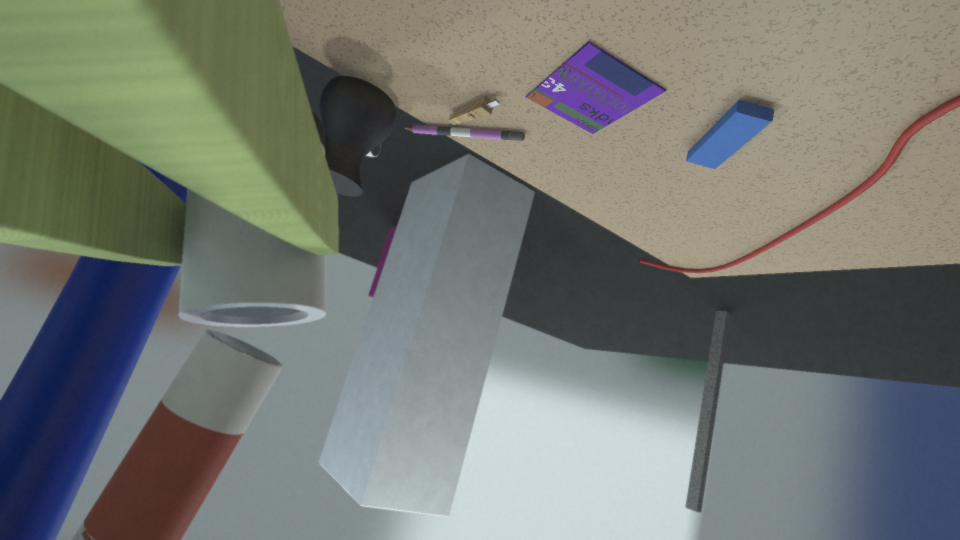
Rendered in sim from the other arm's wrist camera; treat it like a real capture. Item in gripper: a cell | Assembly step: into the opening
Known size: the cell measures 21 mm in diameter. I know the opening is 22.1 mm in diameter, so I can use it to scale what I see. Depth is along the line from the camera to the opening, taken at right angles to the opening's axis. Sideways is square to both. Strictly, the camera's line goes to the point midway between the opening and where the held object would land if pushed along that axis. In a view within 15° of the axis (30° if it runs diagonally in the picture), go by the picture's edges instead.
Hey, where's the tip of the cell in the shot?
[246, 347]

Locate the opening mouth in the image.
[256, 316]

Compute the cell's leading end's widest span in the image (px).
85 px

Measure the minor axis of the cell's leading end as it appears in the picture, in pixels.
10 px

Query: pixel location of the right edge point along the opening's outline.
[301, 315]

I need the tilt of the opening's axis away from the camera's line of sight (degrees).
80 degrees

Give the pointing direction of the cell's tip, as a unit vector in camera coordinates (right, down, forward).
[0.45, -0.87, 0.22]

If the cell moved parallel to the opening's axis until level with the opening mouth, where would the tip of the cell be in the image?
[247, 319]

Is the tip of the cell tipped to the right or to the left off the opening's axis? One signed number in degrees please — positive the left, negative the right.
-28

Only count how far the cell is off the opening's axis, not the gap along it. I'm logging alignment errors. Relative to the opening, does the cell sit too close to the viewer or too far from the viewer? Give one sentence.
It sits too far from the viewer.

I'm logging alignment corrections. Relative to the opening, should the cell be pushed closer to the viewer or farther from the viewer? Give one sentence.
It should be pushed closer to the viewer.

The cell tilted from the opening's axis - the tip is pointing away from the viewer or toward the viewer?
toward

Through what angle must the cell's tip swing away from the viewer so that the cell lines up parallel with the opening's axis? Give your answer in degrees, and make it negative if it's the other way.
15

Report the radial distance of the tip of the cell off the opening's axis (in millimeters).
4.8 mm

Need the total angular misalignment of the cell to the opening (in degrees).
32 degrees
